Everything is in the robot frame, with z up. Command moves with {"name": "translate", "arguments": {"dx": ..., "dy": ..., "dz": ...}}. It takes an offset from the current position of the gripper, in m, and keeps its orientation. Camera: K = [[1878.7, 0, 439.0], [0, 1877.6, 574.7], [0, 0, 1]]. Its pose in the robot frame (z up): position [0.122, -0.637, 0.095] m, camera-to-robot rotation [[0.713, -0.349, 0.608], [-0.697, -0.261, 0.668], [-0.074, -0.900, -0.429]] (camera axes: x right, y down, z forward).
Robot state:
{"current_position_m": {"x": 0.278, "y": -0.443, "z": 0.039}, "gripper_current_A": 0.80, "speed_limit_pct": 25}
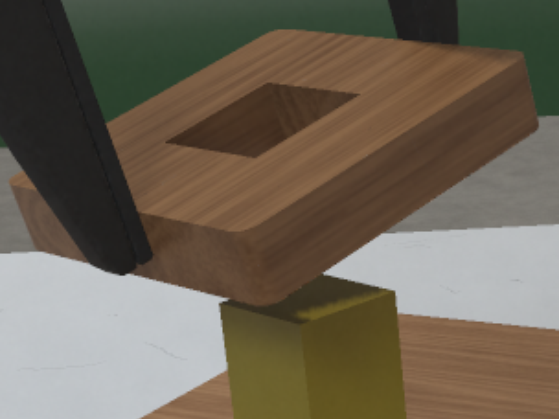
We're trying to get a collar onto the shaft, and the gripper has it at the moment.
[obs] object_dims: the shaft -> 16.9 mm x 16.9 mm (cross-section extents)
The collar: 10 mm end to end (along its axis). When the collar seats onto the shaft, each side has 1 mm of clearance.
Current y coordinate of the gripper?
-0.443
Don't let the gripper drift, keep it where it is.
{"name": "translate", "arguments": {"dx": 0.000, "dy": 0.000, "dz": 0.000}}
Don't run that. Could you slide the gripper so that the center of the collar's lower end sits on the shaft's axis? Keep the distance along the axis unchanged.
{"name": "translate", "arguments": {"dx": -0.002, "dy": -0.005, "dz": 0.000}}
